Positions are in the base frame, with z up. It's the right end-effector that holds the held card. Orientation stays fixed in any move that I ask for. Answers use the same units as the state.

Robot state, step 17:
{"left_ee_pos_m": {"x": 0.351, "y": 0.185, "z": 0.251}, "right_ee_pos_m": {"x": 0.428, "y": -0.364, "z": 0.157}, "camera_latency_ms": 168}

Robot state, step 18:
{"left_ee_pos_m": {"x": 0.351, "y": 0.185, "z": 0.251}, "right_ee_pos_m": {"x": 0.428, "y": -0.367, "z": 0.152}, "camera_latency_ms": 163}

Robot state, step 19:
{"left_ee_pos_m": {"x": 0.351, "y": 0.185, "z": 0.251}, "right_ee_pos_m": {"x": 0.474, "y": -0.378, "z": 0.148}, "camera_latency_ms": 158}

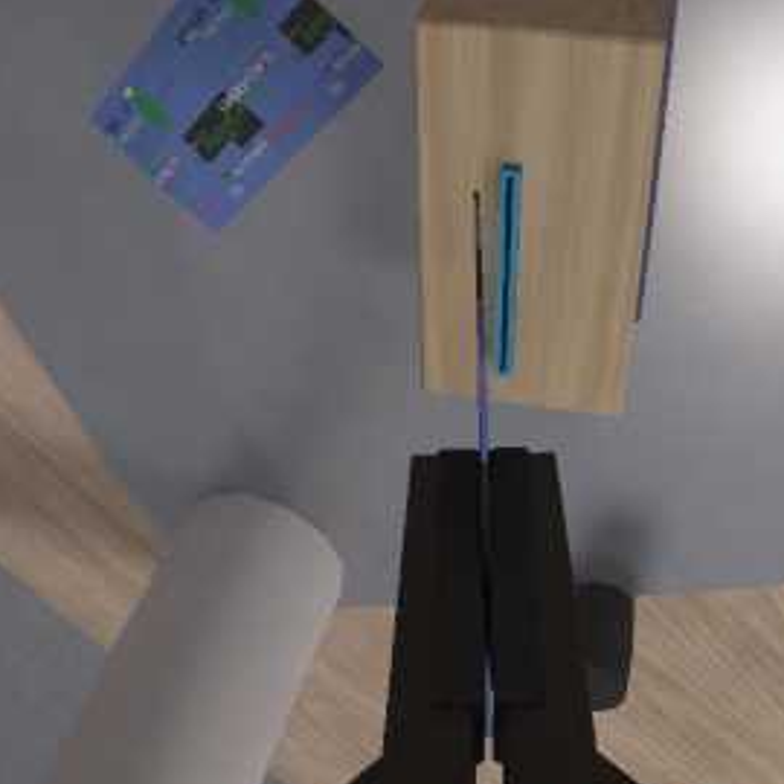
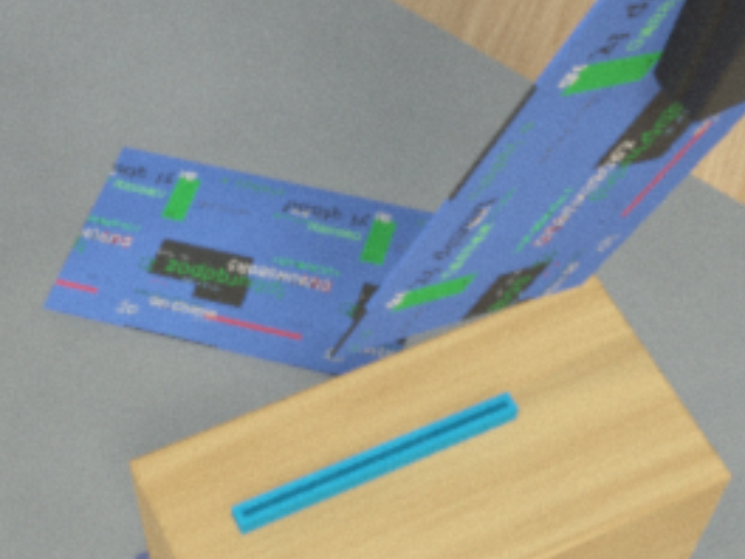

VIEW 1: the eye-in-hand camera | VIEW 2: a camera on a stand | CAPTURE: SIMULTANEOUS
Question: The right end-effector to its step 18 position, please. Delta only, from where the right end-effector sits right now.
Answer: {"x": -0.046, "y": 0.011, "z": 0.004}
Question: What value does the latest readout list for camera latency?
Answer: 158 ms
